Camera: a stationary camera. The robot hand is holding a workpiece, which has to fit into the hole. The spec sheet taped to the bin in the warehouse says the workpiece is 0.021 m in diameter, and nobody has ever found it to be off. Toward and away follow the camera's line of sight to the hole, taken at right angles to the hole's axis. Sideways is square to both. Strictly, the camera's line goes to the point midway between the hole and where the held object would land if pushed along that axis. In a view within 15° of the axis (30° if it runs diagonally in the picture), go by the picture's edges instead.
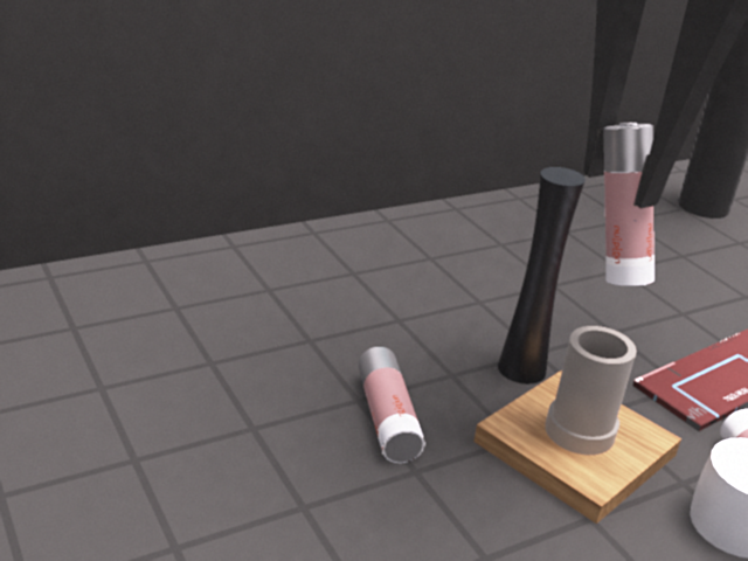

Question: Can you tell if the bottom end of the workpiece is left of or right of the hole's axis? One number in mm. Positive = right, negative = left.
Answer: 4.4
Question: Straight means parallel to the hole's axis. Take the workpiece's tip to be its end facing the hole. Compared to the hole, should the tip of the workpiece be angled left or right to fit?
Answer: Left.
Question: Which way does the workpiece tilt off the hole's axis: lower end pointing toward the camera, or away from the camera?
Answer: Toward
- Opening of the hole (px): x=602, y=344
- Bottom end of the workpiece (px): x=629, y=281
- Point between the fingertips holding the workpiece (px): x=618, y=189
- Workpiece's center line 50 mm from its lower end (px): x=628, y=171
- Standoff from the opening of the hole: 35.6 mm
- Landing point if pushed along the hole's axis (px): x=612, y=345
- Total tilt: 20.9 degrees
